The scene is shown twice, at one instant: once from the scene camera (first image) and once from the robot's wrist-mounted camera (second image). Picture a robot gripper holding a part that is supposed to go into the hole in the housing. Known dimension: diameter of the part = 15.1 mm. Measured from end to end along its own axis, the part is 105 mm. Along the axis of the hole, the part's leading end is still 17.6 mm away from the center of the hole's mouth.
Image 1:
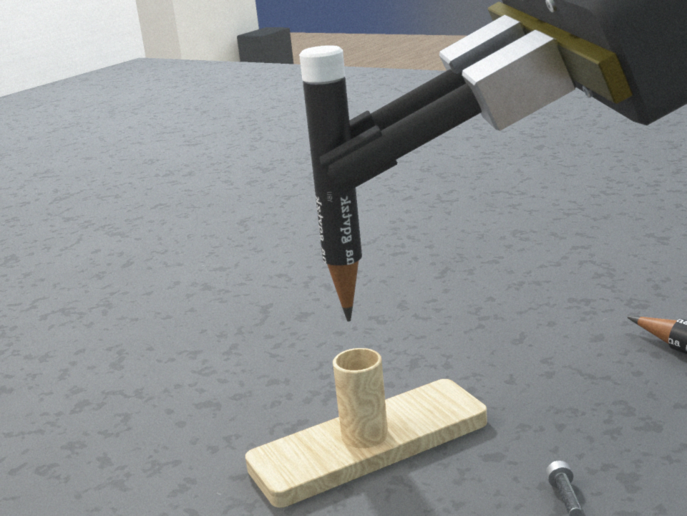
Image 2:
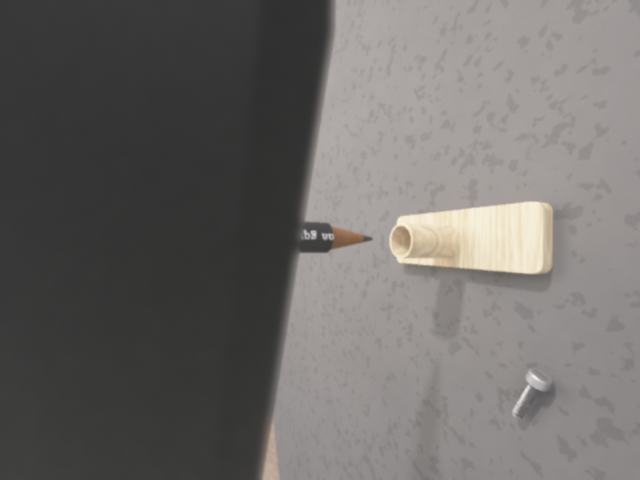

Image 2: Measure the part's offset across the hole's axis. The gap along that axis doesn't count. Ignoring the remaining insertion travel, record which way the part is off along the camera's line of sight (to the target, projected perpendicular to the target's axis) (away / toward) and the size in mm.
Away, 2 mm
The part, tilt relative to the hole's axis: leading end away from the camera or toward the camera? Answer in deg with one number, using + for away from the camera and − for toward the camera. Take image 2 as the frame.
0.0
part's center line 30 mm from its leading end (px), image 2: (320, 237)
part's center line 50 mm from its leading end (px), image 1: (336, 200)
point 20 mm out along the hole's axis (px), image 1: (352, 314)
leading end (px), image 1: (348, 320)
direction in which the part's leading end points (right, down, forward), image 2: [0.91, 0.02, 0.42]
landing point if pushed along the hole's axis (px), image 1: (352, 360)
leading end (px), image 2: (372, 238)
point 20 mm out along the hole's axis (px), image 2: (369, 240)
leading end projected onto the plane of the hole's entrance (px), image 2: (398, 239)
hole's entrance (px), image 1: (357, 359)
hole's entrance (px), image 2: (400, 240)
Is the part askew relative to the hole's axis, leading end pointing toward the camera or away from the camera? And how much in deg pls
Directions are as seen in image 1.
away, 0.1°
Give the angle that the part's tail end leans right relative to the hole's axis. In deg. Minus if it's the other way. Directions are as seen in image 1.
0.0
